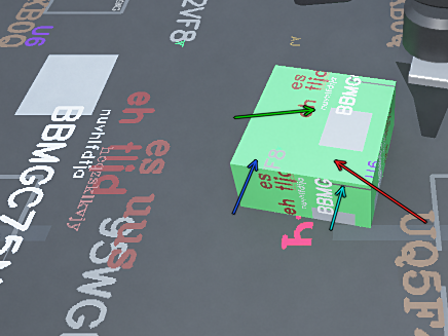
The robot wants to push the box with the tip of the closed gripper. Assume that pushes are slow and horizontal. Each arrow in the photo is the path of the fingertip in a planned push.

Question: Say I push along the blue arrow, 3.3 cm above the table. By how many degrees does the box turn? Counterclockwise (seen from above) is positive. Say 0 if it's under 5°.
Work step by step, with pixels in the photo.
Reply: The push goes from (233, 213) to (255, 160).
In the photo, it goes mostly up.
The center of mass is at (320, 142). Projected to the push's height, it's at (319, 129).
The push's line passes left of the center of mass.
Pushing up, left of the center of mass, turns it clockwise.
Answer: -10
